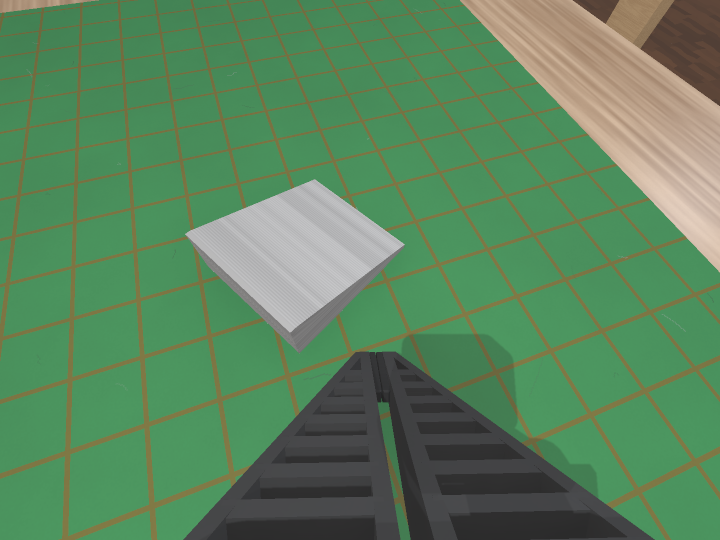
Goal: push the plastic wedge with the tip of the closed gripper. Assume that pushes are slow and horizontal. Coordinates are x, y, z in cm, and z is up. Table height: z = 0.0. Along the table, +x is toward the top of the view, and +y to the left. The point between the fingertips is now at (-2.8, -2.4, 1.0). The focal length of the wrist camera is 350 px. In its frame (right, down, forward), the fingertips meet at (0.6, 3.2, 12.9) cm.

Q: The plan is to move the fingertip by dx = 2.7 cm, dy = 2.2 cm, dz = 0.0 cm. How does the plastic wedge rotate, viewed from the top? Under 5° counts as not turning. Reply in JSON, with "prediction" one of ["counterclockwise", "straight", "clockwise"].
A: {"prediction": "straight"}

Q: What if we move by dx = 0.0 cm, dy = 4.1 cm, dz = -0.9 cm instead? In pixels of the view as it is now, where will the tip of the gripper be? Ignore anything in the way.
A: (267, 361)

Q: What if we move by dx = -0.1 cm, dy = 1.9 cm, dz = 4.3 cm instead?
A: (312, 314)

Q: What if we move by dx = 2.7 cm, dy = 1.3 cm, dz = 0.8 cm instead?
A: (342, 280)

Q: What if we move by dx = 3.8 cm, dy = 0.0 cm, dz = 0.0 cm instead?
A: (374, 267)
